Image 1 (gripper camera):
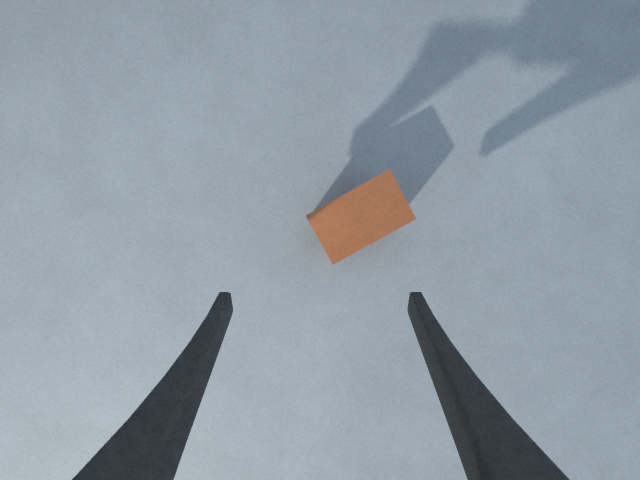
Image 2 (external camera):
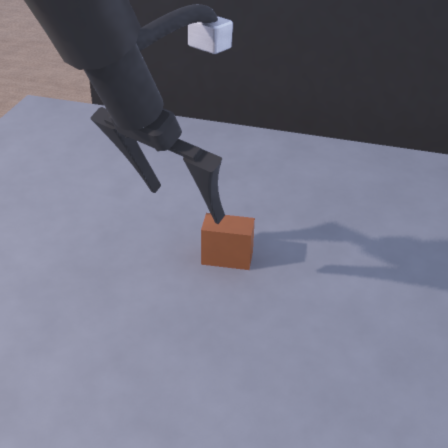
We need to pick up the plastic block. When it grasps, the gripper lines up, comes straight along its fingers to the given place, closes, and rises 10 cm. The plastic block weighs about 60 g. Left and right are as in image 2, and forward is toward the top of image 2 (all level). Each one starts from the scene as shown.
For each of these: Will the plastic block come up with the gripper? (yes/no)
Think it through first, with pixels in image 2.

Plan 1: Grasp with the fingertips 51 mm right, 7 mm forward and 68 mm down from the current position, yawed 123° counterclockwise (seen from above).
Open fingertips: (236, 279) and (241, 232)
Their height above the table: 12 mm
Way in: clear.
The fingers overlap it by 36 mm from their tips.
Width at the pads: 31 mm
Once gripped, the pads press on it head-on.
Weight: about 60 g
Center of mass: (227, 241)
The pads can hold that.
Answer: yes

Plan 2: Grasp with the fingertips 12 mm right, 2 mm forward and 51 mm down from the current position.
Open fingertips: (172, 230) and (230, 259)
Their height above the table: 29 mm
Way in: clear.
The fingers overlap it by 7 mm from their tips.
They meet a corner or a slope.
That's too steep for friction to hold.
Answer: no
